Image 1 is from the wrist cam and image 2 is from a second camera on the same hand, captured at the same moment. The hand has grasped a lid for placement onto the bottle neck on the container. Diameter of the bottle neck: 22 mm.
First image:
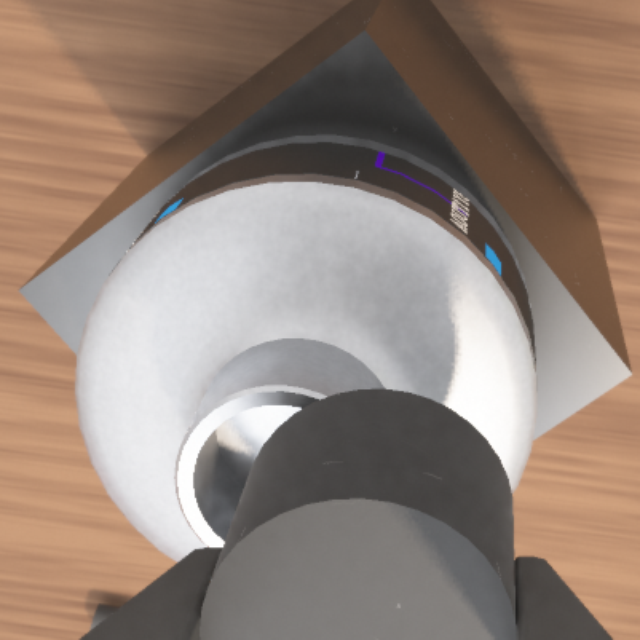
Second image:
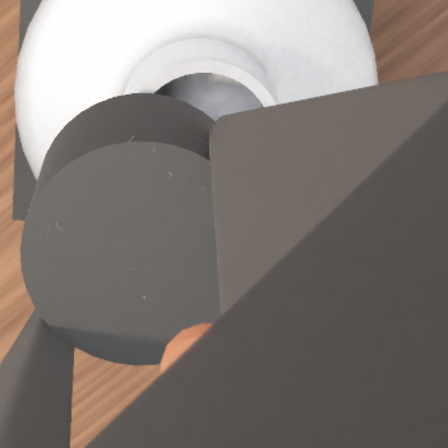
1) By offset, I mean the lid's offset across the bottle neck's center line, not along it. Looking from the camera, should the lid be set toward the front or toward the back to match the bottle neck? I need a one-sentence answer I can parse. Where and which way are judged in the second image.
It should be set toward the front.
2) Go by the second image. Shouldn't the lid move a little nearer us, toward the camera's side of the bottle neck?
Yes
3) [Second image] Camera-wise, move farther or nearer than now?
Nearer
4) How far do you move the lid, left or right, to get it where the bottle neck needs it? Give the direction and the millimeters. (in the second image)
8.4 mm right
